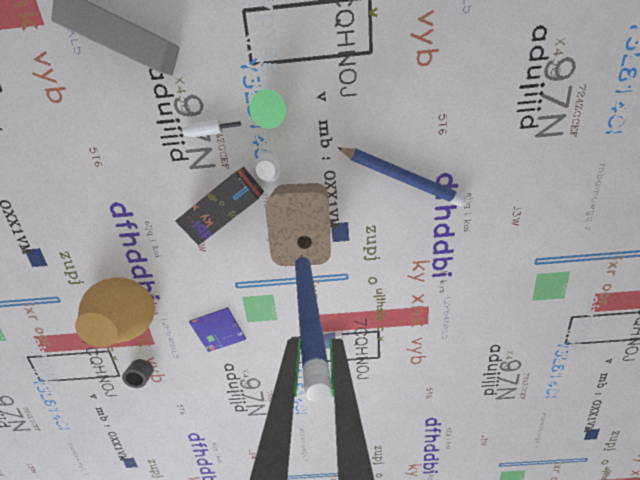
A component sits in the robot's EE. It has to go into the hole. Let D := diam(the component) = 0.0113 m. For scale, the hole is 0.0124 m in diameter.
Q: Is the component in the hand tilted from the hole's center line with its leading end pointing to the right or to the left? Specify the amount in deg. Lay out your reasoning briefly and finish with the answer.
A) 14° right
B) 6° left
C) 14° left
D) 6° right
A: Leading end at [301, 255]
50 mm back along its center line: [305, 289]
If it were straight, that would be at [296, 288]
The difference has a component of 8.9 px to the right
At about 1.64 px/mm, that's 8.9 / 1.64 = 5.4 mm
Its back end leans asin(5.4 / 50) = 6° that way, so its leading end points to the left
Answer: B
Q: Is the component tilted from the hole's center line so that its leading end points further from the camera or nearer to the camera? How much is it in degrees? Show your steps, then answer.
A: Leading end at [301, 255]
50 mm back along its center line: [305, 289]
If it were straight, that would be at [296, 288]
The difference has a component of 0.1 px further from the camera
At about 1.43 px/mm, that's 0.1 / 1.43 = 0.1 mm
Its back end leans asin(0.1 / 50) = 0° that way
Answer: 0°
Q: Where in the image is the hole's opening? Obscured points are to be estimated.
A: [304, 242]
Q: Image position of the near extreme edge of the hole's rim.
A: [305, 235]
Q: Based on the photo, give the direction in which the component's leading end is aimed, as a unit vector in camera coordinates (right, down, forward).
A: [-0.11, -0.37, 0.92]
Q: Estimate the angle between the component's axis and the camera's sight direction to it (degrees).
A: 25
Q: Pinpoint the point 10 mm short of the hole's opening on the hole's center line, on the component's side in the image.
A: [303, 246]
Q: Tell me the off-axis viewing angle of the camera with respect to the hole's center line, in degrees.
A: 22
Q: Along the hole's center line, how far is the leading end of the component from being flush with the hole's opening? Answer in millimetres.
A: 27.5 mm
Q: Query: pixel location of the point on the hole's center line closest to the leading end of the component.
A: [302, 255]
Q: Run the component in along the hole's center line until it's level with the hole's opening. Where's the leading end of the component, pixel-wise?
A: [303, 242]
